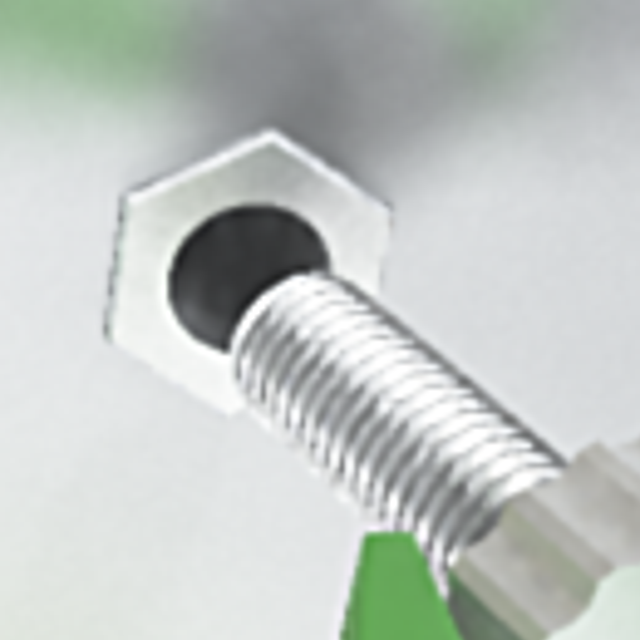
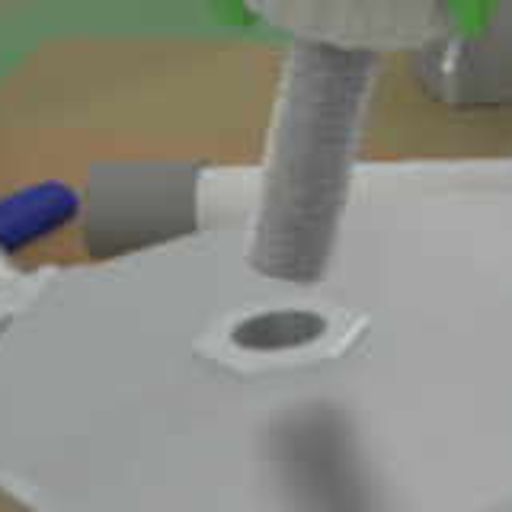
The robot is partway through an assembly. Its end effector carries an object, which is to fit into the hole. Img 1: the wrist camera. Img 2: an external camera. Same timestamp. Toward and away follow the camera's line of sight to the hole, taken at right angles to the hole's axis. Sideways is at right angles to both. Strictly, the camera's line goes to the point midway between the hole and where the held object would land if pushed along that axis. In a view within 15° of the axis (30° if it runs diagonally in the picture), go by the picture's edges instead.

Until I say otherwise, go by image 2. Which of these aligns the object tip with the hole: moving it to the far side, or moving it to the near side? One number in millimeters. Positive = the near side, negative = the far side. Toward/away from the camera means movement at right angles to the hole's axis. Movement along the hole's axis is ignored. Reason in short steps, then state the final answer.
Image 2: leading end at [285, 266], hole at [279, 330]
Image 1: leading end at [299, 344], hole at [249, 280]
Let g be the gap along the axis, d the offset away from image 2's camera, and s the offset to the right in image 2
s ≈ 1.4 mm
In image 2 it looks 7.0 mm out along the axis: 0.91 g + 0.41 d = 7.0
In image 1 it looks 4.7 mm out along the axis: 0.43 g - 0.9 d + 0.04 s = 4.7
Solving: g = 8.2 mm, d = -1.2 mm
Answer: -1.2

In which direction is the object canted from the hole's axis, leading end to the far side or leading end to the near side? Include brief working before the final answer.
If it were straight, the object would be seen about 67° from end-on
It's seen about 60° from end-on
Its back end leans 67 - 60 = 7° to the near side, so its leading end points to the far side
Answer: Far side

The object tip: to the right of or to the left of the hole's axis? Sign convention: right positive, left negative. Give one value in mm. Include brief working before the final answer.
Leading end at [285, 266], hole at [279, 330]
Gap along the axis ≈ 8.2 mm
Pushed straight in, it lands at [292, 333]
Its miss has a component of 12.7 px right
Scale that way ≈ 9.35 px/mm
Offset = 12.7 / 9.35 = 1.4 mm
Answer: +1.4

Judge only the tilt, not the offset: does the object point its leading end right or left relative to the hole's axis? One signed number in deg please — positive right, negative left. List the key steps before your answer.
Leading end at [285, 266]
30 mm back along its center line: [337, 33]
If it were straight, that would be at [257, 17]
The difference has a component of 77.6 px right
At about 9.63 px/mm, that's 77.6 / 9.63 = 8.1 mm
Its back end leans asin(8.1 / 30) = 16° that way, so its leading end points left
Answer: -16

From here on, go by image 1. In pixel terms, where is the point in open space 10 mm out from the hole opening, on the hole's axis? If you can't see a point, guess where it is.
[276, 346]

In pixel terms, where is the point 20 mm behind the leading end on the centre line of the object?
[470, 499]

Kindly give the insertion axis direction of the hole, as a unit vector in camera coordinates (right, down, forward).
[0.01, -0.49, 0.87]

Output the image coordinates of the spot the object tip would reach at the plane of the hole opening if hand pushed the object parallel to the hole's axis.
[276, 290]
